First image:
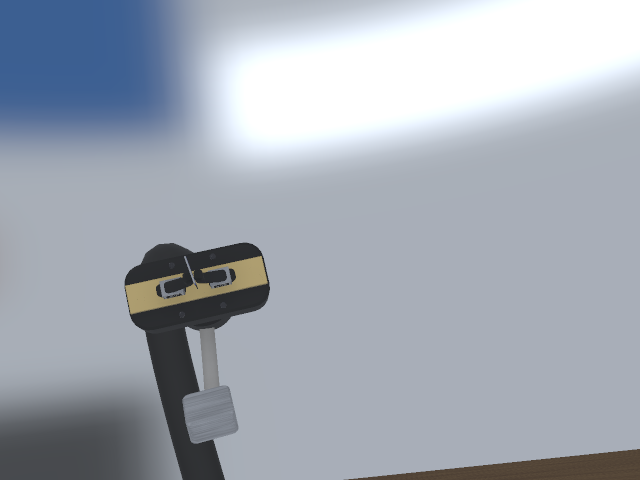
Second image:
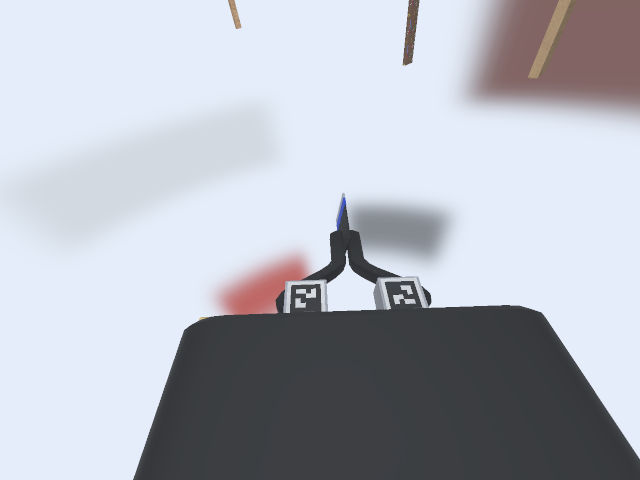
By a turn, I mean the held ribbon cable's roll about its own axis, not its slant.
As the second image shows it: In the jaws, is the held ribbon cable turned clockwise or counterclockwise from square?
Clockwise
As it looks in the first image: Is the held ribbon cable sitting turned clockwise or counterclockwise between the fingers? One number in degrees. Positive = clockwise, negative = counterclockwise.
-8.1
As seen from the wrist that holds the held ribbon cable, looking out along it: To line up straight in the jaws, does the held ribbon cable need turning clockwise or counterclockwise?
Counterclockwise
